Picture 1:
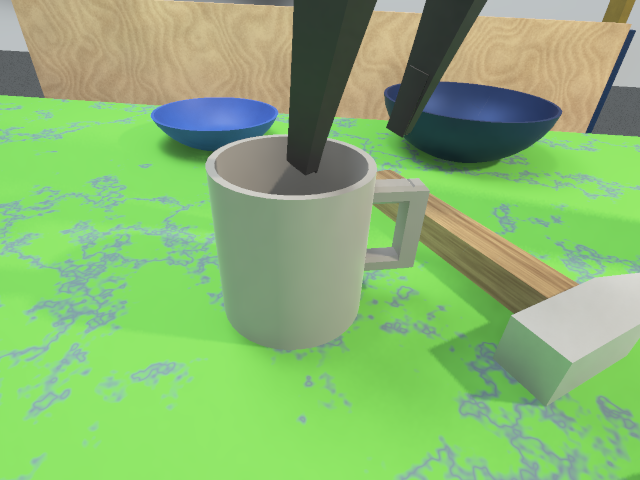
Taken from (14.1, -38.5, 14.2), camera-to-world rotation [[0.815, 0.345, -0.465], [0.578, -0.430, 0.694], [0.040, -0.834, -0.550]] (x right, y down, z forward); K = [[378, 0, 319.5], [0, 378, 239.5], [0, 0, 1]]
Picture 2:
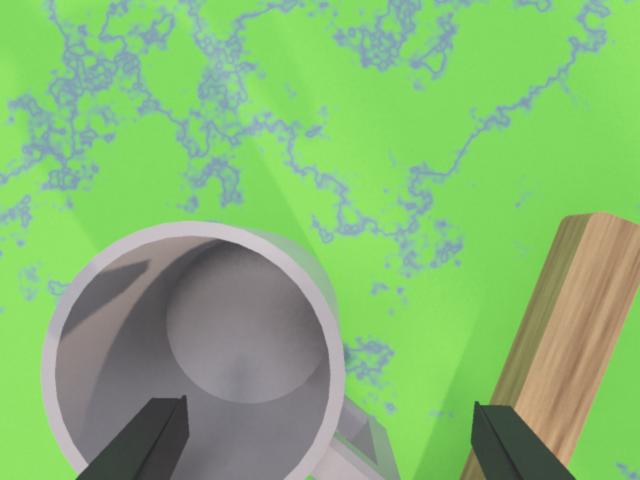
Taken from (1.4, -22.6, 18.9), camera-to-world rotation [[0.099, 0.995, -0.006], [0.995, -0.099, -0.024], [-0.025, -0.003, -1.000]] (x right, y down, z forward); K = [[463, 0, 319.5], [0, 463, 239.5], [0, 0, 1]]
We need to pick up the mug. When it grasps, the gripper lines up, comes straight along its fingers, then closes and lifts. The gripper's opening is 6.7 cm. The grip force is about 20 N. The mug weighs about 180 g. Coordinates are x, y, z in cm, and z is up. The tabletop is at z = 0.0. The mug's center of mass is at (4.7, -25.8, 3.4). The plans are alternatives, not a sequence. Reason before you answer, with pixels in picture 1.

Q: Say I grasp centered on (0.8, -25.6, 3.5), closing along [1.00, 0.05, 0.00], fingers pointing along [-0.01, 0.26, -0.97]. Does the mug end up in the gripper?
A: Open fingertips: (207, 201) and (299, 237)
Their height above the table: 3.5 cm
Way in: clear.
The fingers overlap it by 4.8 cm from their tips.
Width at the pads: 0.5 cm
Once gripped, the pads press on it about 15° from head-on.
Weight: about 180 g
Center of mass: (304, 246)
The pads can hold that.
Answer: Yes

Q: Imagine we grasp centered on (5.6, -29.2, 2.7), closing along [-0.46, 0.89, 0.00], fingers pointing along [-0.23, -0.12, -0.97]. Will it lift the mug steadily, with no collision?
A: Open fingertips: (252, 360) and (290, 255)
Their height above the table: 2.7 cm
Way in: clear.
The fingers overlap it by 5.5 cm from their tips.
Width at the pads: 1.0 cm
Once gripped, the pads press on it head-on.
Weight: about 180 g
Center of mass: (304, 246)
The pads can hold that.
Answer: Yes

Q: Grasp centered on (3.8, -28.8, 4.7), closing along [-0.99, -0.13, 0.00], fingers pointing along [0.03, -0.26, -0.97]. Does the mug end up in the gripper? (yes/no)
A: Open fingertips: (190, 224) and (314, 268)
Their height above the table: 4.7 cm
Way in: a finger hits the mug at (344, 190).
Answer: no

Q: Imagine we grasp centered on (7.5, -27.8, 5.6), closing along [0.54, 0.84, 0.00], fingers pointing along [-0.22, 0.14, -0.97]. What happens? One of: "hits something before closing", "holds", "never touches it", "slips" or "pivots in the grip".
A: Open fingertips: (249, 262) and (403, 232)
Their height above the table: 5.6 cm
Way in: clear.
The fingers overlap it by 2.2 cm from their tips.
They meet a corner or a slope.
That's too steep for friction to hold.
Answer: slips

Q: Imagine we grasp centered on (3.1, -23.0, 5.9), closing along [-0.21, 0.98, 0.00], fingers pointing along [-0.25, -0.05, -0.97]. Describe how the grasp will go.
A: Open fingertips: (283, 200) and (335, 155)
Their height above the table: 5.9 cm
Way in: clear.
The fingers overlap it by 2.2 cm from their tips.
Width at the pads: 0.5 cm
Once gripped, the pads press on it about 5° from head-on.
Weight: about 180 g
Center of mass: (304, 246)
The pads can hold that.
Answer: It's held firmly, and lifts cleanly.

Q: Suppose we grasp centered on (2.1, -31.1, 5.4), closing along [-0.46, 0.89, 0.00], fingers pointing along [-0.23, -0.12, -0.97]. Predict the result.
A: Open fingertips: (131, 294) and (208, 202)
Their height above the table: 5.4 cm
Way in: a finger hits the mug at (225, 151).
Answer: A finger hits the mug on the way in.
